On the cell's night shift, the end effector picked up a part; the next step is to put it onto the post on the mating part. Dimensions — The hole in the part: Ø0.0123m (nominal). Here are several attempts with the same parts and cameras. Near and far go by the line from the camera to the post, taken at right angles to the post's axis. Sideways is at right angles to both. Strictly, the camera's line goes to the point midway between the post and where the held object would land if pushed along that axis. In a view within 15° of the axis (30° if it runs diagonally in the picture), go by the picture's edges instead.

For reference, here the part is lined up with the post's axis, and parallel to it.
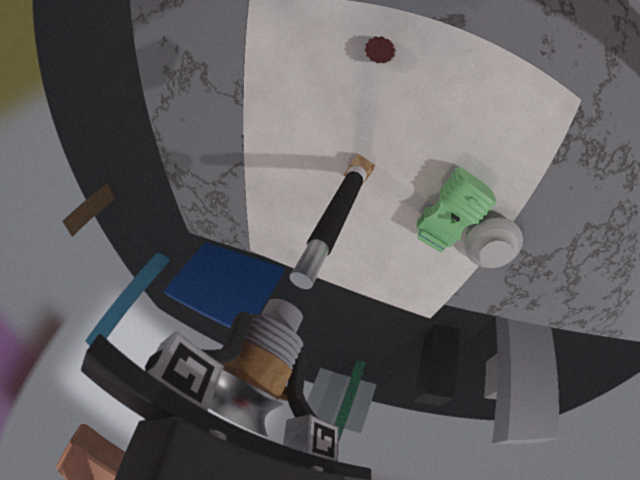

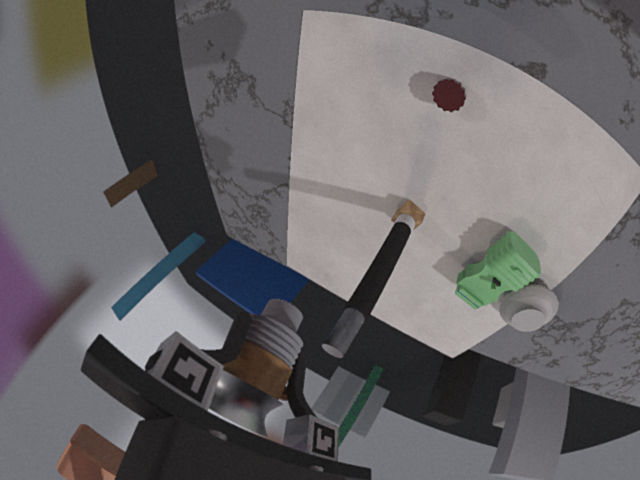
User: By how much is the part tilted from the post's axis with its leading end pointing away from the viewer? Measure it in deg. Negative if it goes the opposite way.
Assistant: 4.3
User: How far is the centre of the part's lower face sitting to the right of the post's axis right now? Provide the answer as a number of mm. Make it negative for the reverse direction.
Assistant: -28
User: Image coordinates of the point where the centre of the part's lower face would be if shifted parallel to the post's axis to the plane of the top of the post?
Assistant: [287, 307]
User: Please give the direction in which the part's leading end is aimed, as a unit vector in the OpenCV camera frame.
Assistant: [0.35, -0.64, 0.68]

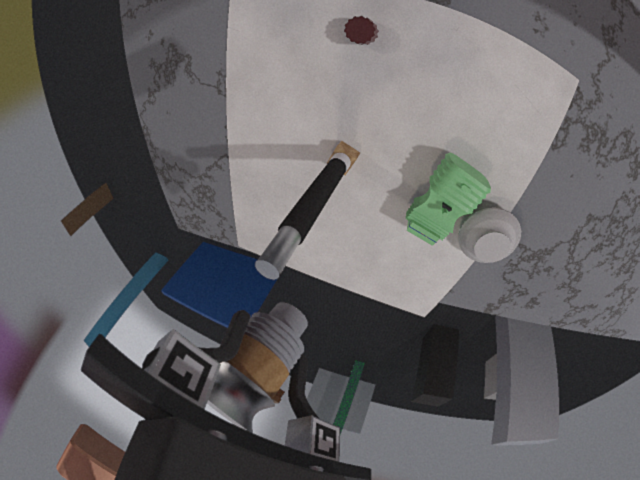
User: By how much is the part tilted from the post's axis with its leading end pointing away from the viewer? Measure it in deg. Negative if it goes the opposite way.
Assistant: 4.4
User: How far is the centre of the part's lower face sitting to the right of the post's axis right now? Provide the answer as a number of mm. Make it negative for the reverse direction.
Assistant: 19
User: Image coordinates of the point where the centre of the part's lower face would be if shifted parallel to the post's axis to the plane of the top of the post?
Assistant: [299, 300]
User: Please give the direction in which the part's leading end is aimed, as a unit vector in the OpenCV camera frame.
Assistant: [0.46, -0.50, 0.73]

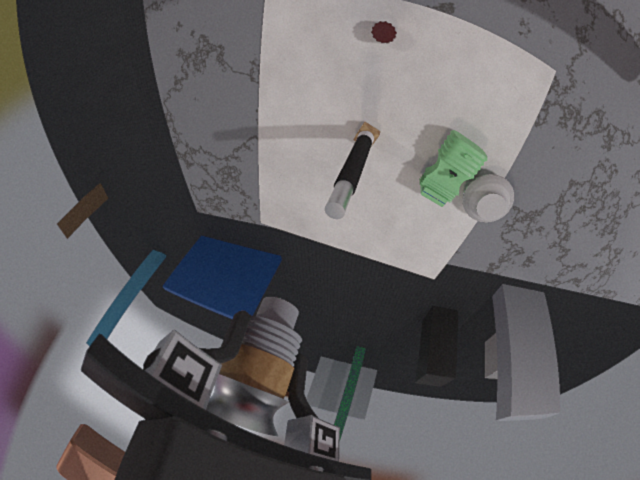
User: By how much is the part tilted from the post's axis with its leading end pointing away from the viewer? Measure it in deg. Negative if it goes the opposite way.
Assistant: -1.2
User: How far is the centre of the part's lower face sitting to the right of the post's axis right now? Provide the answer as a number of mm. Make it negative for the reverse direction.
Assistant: -5
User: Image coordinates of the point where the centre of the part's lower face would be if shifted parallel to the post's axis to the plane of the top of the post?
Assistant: [321, 219]
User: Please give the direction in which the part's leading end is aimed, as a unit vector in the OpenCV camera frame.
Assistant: [0.25, -0.72, 0.65]

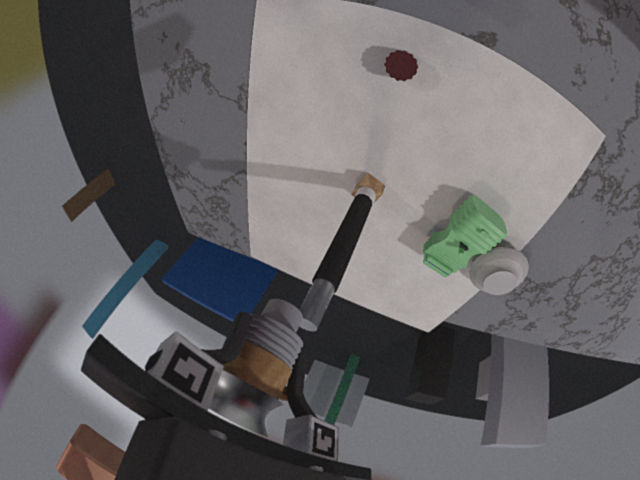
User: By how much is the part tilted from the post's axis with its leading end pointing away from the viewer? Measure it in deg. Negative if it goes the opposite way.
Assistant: 1.8
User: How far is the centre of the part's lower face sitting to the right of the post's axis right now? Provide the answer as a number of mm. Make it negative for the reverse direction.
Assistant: -11
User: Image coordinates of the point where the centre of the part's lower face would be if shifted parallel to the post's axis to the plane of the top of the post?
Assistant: [287, 307]
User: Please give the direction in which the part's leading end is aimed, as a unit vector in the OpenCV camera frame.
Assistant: [0.35, -0.64, 0.68]

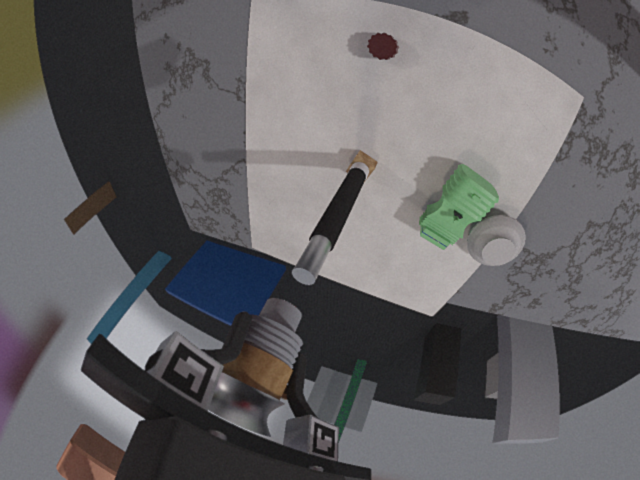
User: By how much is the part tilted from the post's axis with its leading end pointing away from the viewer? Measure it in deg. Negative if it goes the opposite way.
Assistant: -1.4
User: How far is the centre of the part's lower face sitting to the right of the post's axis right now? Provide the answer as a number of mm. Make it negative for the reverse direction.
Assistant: -1
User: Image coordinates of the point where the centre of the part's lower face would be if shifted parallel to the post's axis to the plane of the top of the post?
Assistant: [301, 277]
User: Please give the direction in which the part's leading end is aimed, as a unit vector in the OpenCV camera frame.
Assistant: [0.32, -0.68, 0.66]

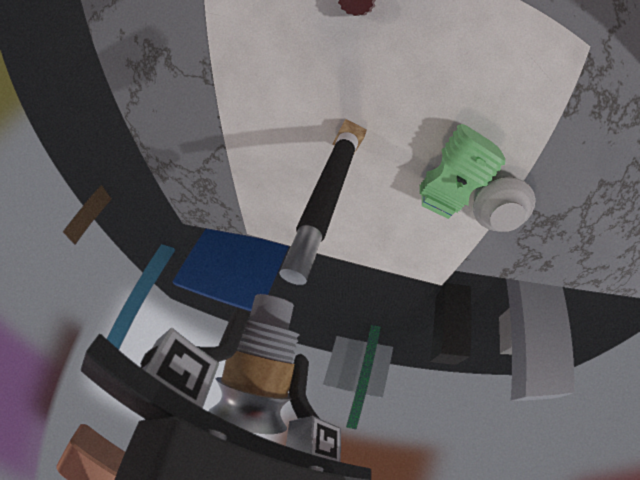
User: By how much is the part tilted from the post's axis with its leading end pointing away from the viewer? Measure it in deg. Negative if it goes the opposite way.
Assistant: -8.3
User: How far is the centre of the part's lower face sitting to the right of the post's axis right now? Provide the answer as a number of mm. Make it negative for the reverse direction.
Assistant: -3
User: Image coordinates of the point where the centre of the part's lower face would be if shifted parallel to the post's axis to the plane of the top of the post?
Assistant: [282, 280]
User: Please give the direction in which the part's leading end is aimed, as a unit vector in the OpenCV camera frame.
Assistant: [0.18, -0.87, 0.45]

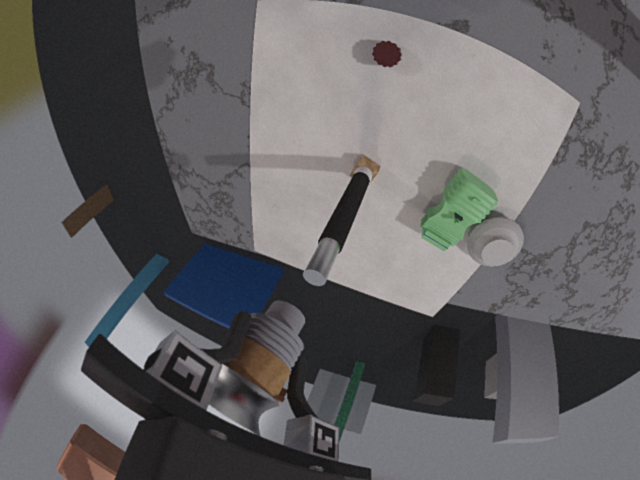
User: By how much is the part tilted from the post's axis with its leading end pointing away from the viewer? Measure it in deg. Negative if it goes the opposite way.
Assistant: 2.9
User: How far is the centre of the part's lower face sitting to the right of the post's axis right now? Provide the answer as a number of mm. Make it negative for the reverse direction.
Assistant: -3
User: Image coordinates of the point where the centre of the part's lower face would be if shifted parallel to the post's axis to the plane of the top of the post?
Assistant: [307, 276]
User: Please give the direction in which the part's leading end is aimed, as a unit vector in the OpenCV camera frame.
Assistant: [0.40, -0.57, 0.72]
